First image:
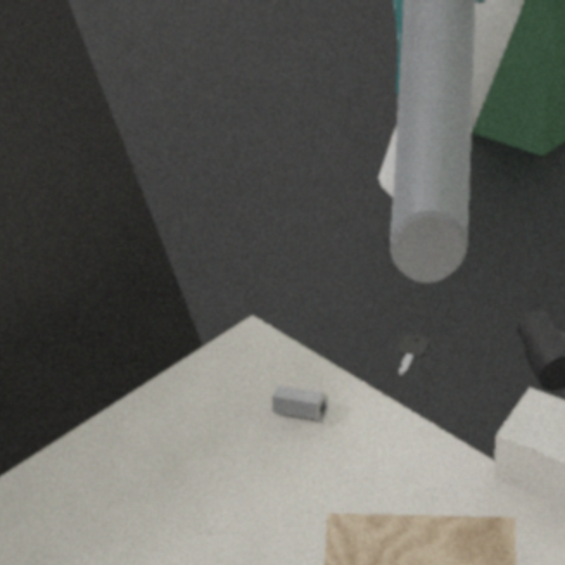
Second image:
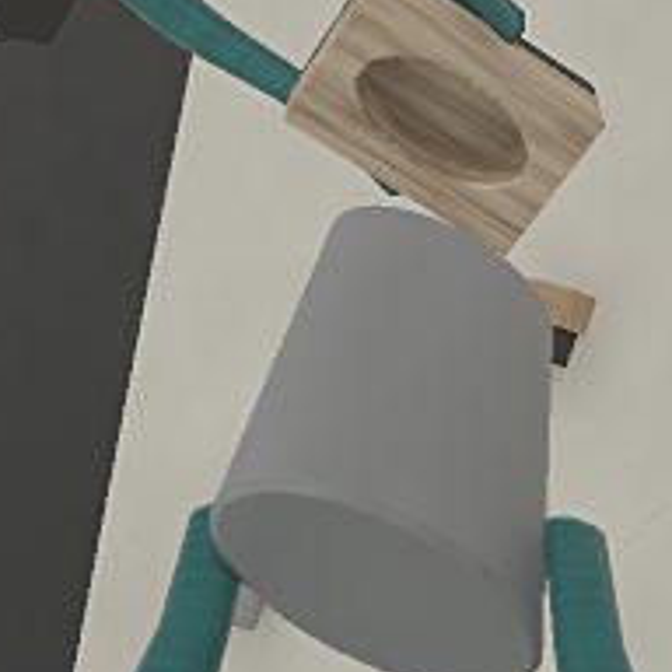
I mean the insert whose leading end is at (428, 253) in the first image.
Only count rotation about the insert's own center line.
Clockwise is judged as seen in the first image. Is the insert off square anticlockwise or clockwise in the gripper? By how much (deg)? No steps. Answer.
anticlockwise, 28°

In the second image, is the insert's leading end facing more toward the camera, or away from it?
away

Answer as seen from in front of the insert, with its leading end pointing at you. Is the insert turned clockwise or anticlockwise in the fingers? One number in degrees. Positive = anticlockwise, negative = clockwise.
28
